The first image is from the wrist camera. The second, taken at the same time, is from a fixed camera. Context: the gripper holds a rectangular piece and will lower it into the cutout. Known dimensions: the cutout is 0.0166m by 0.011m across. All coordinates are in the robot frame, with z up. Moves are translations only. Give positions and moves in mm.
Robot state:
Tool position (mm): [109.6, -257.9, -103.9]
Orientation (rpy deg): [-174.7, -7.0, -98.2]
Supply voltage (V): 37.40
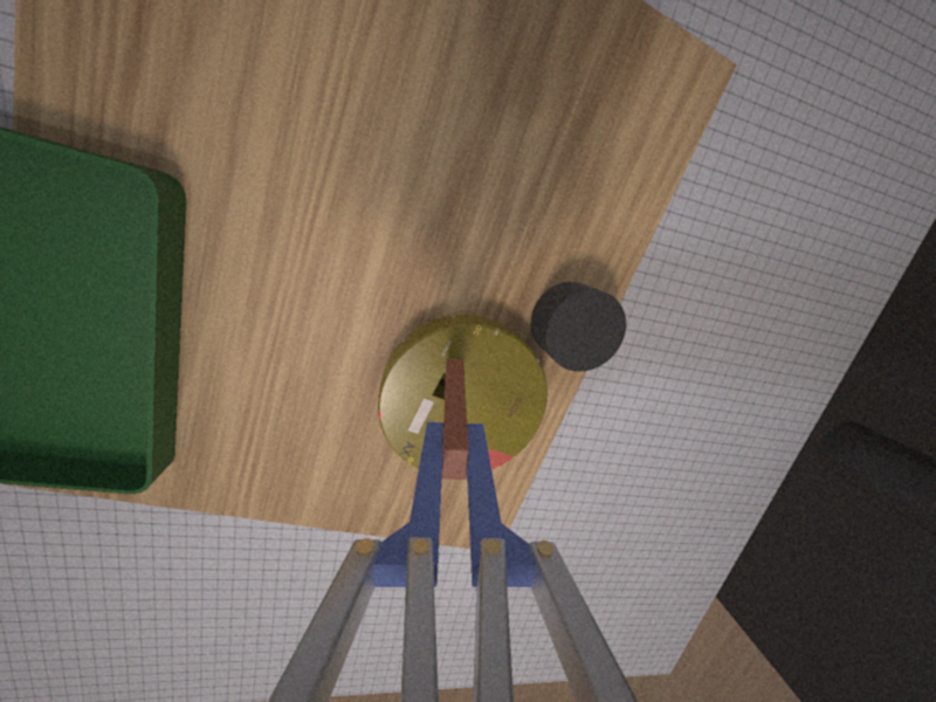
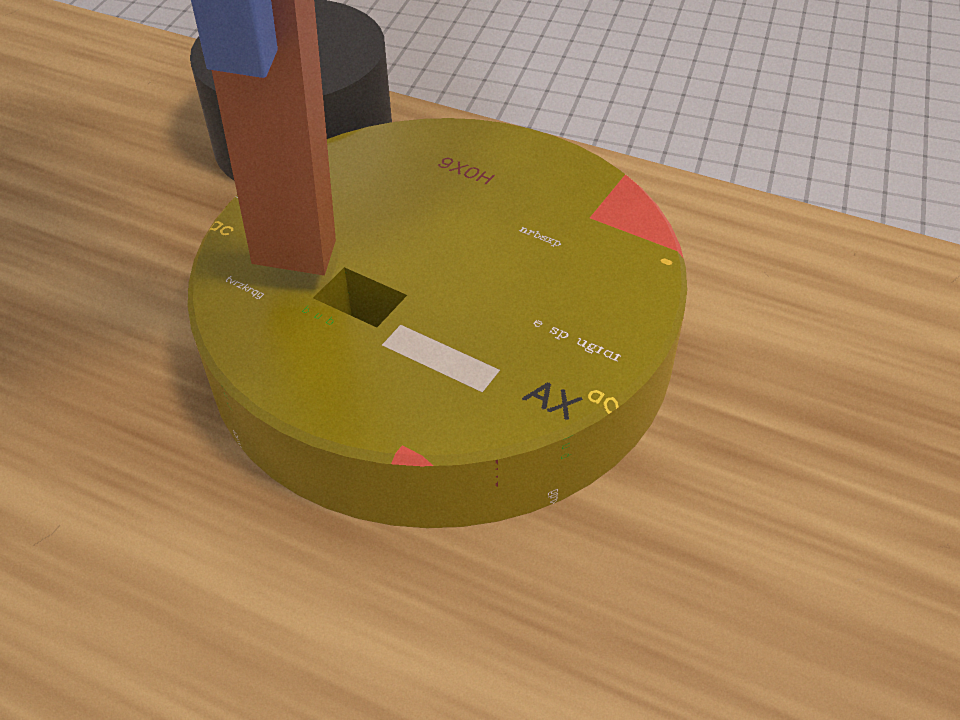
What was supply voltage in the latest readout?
37.40 V

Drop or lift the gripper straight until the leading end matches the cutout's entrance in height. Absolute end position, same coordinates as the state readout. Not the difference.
[109.6, -257.9, -111.1]
